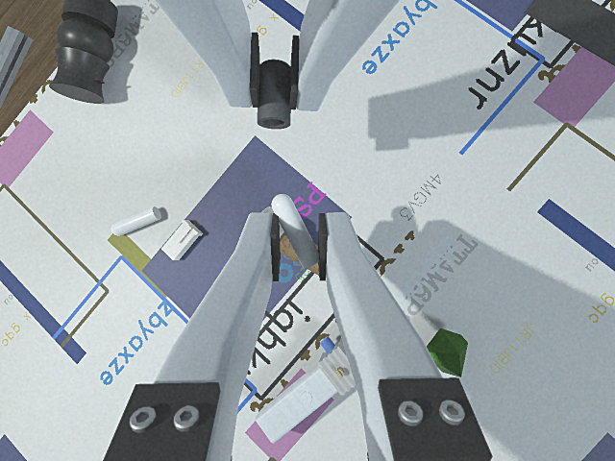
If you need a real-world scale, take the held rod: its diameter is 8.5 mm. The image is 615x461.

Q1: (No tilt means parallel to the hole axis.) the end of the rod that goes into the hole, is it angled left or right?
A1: left

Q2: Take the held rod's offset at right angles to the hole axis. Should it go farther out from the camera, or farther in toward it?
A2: Farther out from the camera, 2.0 mm.

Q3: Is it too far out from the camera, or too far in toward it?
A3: Too far in toward the camera, 2.0 mm.

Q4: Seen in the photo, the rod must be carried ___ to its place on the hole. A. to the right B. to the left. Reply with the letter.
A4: B

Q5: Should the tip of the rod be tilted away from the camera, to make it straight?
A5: Yes

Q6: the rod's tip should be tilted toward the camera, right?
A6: no

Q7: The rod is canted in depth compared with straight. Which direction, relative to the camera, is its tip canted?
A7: Toward the camera
